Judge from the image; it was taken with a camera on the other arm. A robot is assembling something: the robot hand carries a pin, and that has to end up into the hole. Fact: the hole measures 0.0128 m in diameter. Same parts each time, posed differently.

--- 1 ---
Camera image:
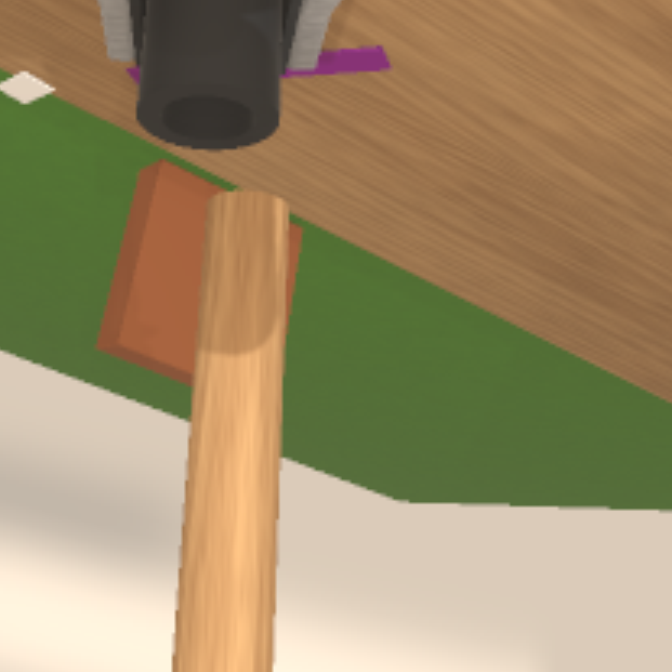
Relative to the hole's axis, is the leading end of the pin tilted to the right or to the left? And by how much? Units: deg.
right, 1°

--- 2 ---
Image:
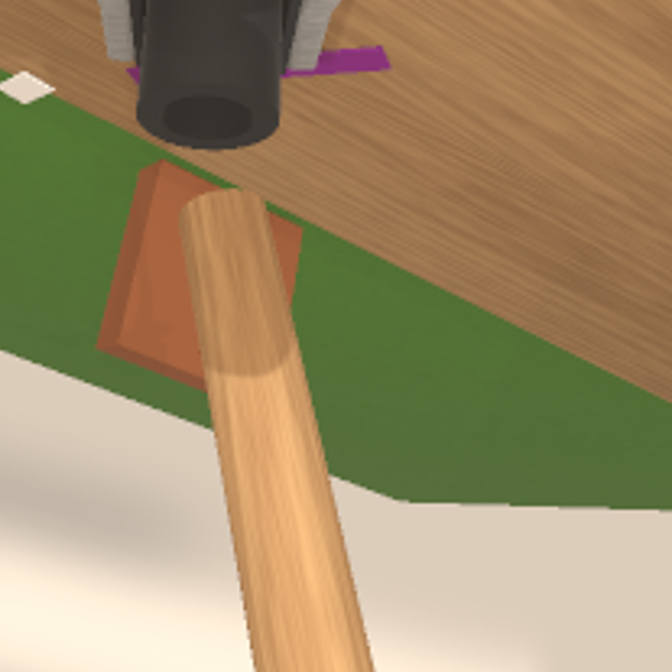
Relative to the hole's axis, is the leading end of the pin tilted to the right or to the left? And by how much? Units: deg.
left, 12°

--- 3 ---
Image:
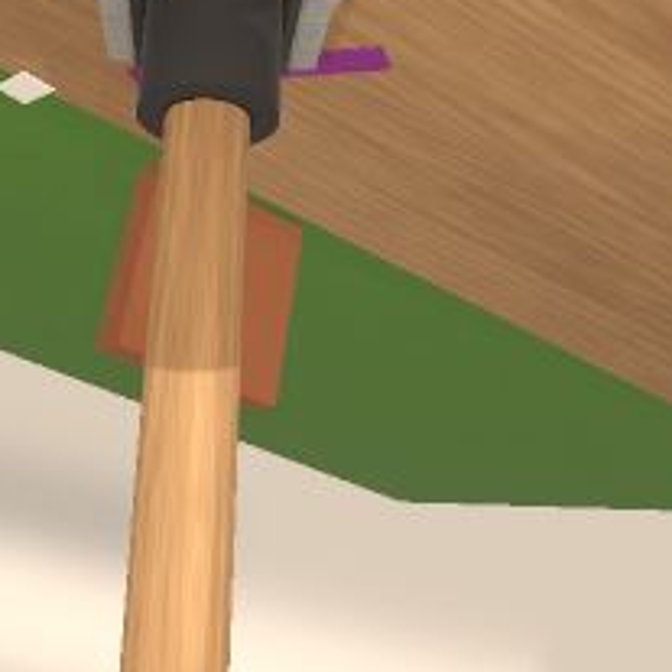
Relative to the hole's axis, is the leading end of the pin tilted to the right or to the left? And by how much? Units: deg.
0°

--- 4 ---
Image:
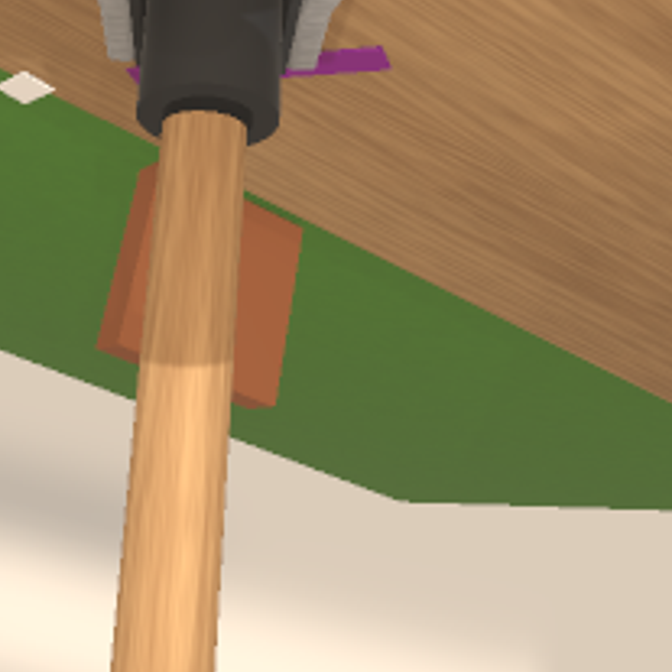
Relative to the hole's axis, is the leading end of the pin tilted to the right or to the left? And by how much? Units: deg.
right, 1°

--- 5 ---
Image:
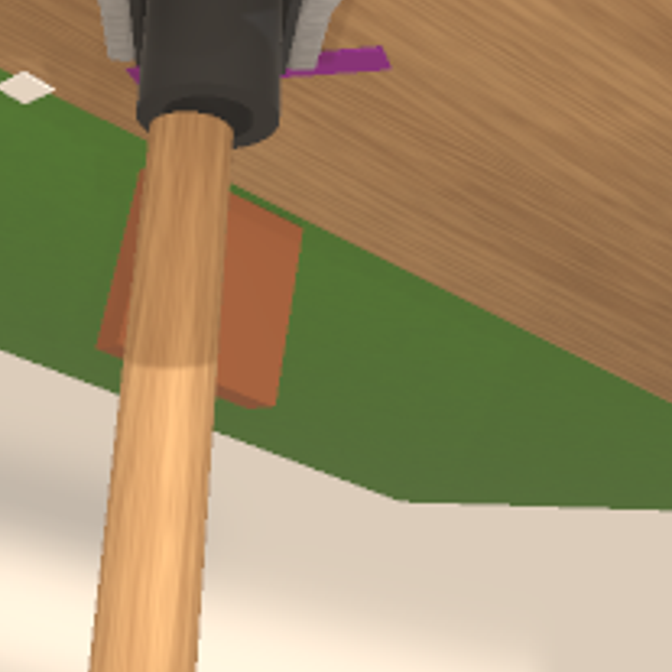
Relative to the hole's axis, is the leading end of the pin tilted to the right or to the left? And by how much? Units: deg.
right, 1°

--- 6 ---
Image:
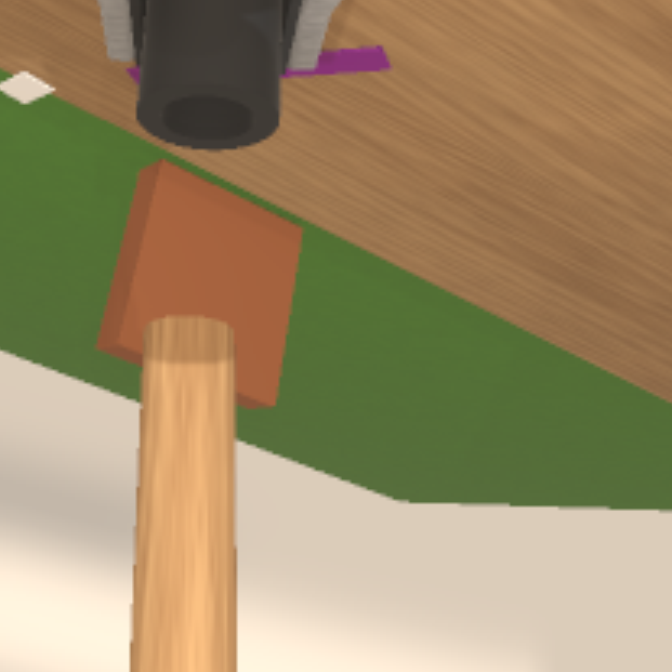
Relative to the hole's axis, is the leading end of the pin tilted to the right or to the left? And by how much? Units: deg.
left, 2°

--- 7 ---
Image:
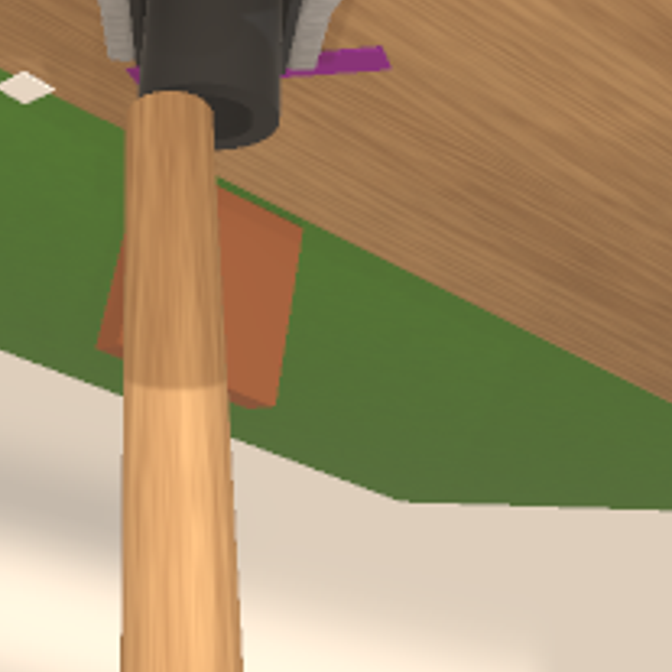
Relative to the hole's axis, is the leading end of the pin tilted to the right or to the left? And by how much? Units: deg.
left, 5°

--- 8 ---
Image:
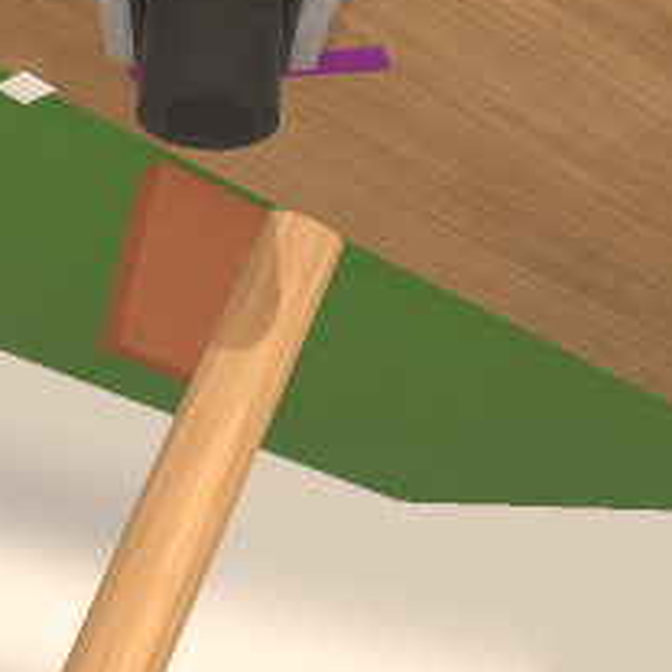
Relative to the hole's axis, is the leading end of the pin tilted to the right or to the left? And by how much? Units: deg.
right, 21°
